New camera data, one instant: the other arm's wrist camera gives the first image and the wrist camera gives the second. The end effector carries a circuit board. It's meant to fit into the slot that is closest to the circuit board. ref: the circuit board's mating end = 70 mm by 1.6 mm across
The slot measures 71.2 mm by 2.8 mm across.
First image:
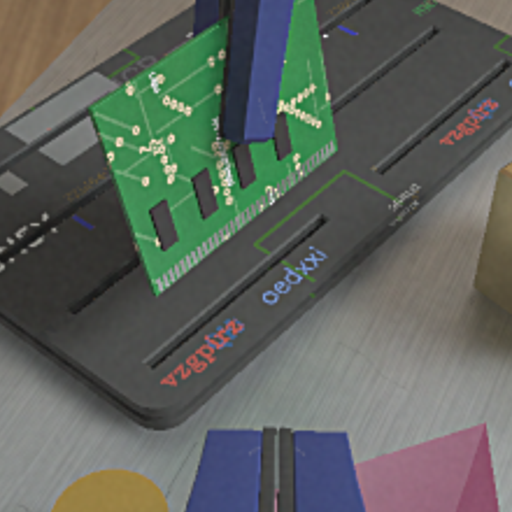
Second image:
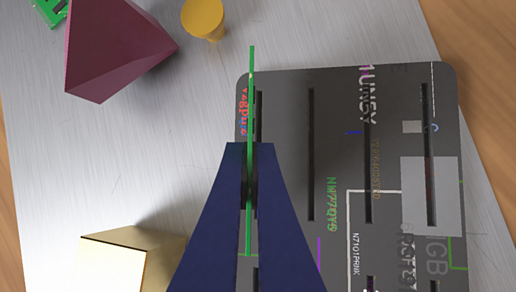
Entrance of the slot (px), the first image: (241, 286)
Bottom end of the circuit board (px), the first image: (250, 218)
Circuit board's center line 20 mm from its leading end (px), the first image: (233, 149)
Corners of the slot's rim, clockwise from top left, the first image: (145, 361), (319, 215), (326, 219), (153, 366)
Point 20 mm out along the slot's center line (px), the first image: (238, 232)
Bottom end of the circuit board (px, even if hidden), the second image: (249, 158)
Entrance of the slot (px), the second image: (258, 152)
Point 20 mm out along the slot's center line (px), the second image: (250, 148)
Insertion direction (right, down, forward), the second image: [0.20, 0.12, 0.97]
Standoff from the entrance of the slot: 21.2 mm
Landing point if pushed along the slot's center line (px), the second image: (258, 161)
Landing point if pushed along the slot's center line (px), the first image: (252, 276)

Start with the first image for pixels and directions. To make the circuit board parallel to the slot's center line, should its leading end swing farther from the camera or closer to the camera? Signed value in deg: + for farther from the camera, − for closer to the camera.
9

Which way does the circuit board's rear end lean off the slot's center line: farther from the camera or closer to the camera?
Farther

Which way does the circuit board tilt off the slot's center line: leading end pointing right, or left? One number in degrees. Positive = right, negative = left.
10

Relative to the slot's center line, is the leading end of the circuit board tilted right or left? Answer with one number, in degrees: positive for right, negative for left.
10

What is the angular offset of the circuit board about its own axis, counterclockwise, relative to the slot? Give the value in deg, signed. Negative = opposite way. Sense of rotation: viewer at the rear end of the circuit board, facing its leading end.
0
